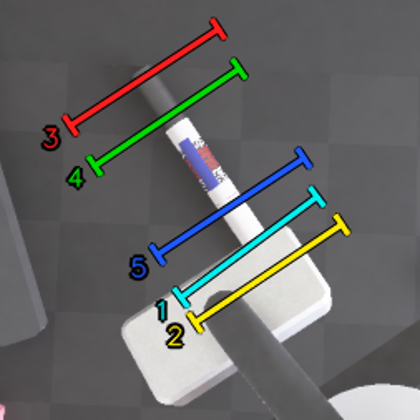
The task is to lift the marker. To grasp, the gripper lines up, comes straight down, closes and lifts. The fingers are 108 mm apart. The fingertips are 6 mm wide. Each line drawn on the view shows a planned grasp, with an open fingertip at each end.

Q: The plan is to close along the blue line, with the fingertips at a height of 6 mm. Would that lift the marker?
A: Yes.
